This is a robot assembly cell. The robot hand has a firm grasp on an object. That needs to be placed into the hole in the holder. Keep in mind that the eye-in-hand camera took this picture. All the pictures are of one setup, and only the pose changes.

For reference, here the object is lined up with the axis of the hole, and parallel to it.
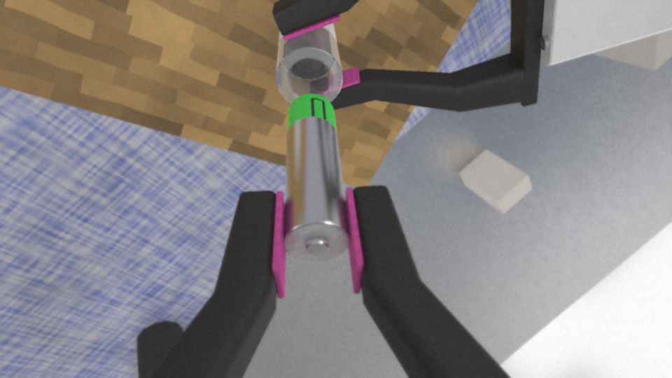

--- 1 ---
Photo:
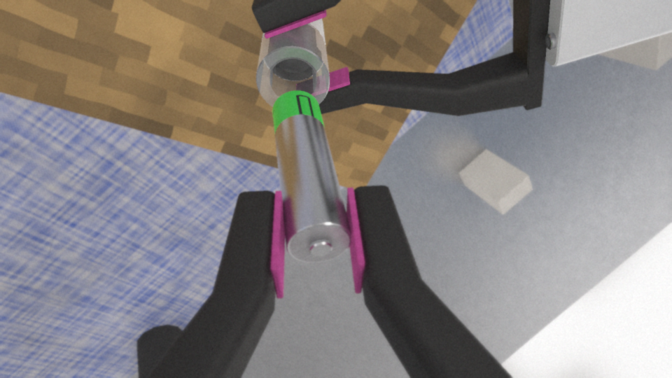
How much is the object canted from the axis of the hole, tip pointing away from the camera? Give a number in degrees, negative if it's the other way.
-2

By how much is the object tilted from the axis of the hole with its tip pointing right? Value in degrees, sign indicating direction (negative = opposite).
-6

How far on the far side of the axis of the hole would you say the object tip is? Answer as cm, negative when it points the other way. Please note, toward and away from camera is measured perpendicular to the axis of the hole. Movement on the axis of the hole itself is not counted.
0.33

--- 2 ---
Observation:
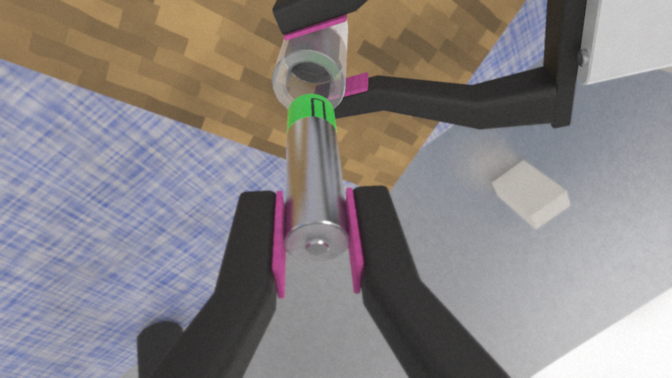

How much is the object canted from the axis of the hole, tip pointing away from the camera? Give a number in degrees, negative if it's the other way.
2

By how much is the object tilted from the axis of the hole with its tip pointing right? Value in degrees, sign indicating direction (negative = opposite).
-6

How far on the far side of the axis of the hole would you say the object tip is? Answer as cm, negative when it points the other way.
0.41

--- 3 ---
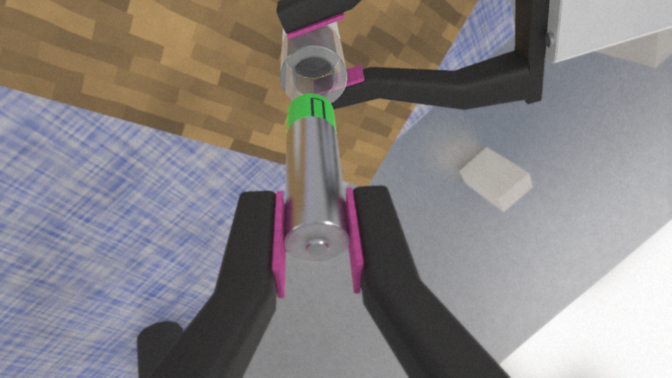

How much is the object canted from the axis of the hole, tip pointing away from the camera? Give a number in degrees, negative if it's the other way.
0

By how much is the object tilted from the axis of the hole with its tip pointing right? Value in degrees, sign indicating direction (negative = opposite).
0

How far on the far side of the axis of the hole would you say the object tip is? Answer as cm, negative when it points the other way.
0.04

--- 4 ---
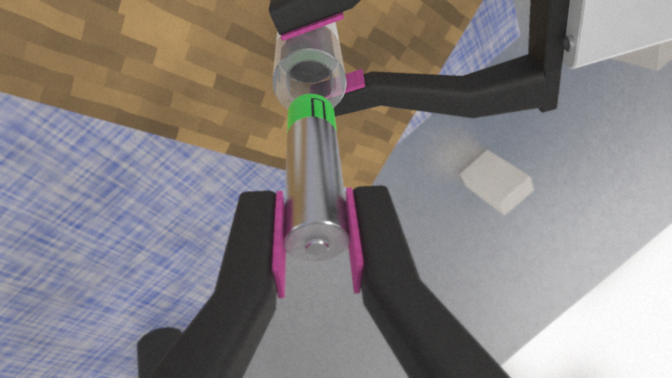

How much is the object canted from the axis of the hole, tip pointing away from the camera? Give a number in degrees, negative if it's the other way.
0

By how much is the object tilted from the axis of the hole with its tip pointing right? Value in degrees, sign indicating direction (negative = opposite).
0

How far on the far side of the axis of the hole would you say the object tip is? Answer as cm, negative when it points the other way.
0.48

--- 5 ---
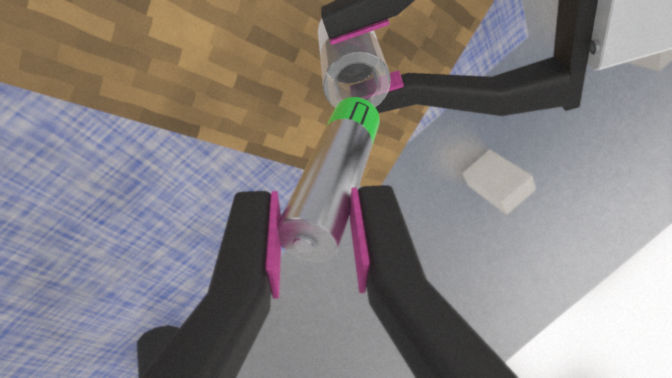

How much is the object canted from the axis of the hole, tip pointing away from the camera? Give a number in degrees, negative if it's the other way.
5

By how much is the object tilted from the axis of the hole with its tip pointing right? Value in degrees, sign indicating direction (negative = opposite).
18

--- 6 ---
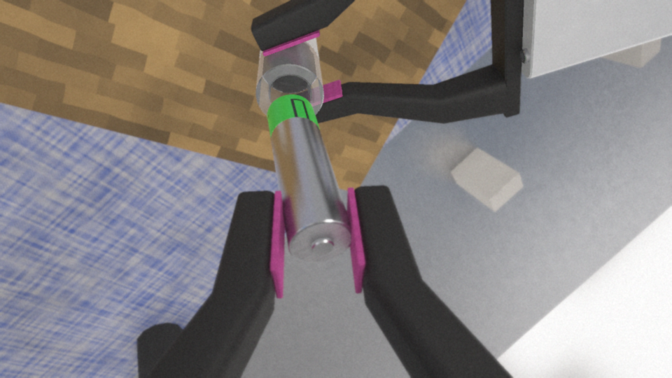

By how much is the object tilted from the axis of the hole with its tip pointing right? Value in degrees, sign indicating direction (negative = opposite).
-7

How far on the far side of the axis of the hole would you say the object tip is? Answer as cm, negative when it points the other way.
-0.36

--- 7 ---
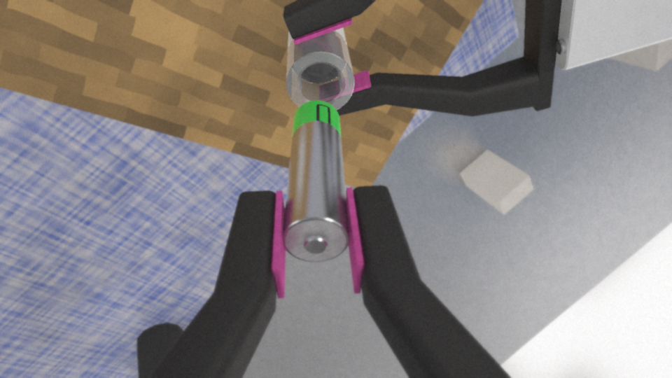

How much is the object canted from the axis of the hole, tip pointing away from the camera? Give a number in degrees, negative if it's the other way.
4

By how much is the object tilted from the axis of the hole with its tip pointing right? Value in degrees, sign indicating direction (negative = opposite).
2

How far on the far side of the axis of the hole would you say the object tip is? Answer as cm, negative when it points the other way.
0.25
